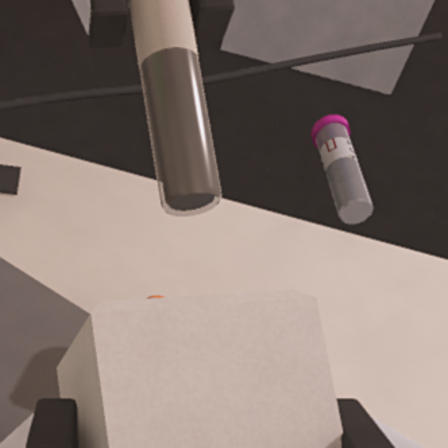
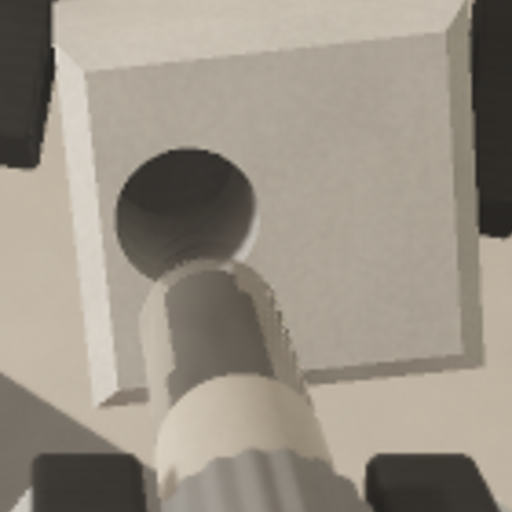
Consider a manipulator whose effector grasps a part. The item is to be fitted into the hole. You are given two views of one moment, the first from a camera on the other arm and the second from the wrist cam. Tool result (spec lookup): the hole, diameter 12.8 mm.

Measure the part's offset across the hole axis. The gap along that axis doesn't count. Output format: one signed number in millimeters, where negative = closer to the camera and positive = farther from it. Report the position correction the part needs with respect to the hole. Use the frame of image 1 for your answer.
-2.2

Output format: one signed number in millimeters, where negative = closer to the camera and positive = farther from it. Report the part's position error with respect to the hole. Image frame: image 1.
2.2

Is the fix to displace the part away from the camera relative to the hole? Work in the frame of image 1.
No

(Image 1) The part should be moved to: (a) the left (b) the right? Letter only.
b
